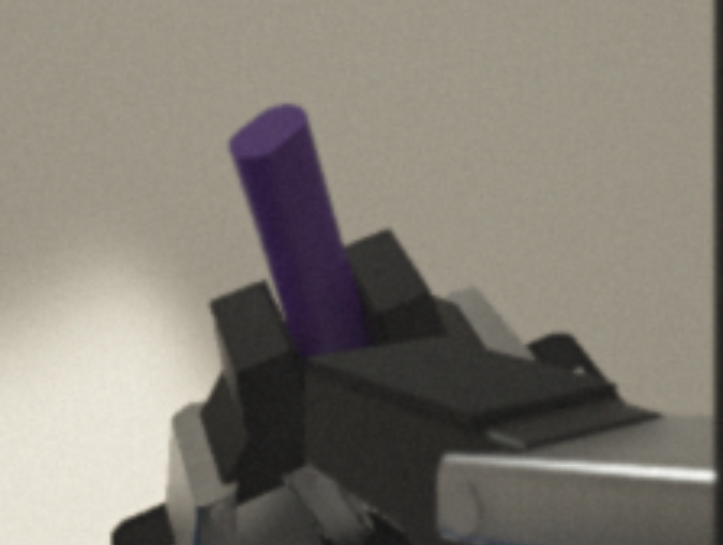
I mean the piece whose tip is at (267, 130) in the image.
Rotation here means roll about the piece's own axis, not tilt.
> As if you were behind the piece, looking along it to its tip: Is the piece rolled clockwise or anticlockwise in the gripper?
Clockwise
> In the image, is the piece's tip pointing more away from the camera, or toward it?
Toward
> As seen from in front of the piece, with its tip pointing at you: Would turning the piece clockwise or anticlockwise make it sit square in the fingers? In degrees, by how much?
27° clockwise
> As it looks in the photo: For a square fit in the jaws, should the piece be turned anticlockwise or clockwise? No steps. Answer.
Clockwise
